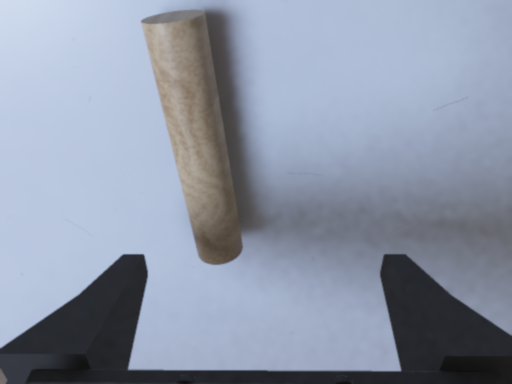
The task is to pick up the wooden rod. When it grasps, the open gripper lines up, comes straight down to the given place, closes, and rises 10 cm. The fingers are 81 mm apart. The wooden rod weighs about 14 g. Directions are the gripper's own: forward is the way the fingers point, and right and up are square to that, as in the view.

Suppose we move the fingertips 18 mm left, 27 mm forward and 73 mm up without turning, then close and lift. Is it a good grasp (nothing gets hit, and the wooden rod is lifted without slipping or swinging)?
Yes.

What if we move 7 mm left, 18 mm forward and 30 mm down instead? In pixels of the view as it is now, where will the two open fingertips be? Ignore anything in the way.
(150, 287) and (342, 287)

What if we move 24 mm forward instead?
(161, 220) and (366, 220)
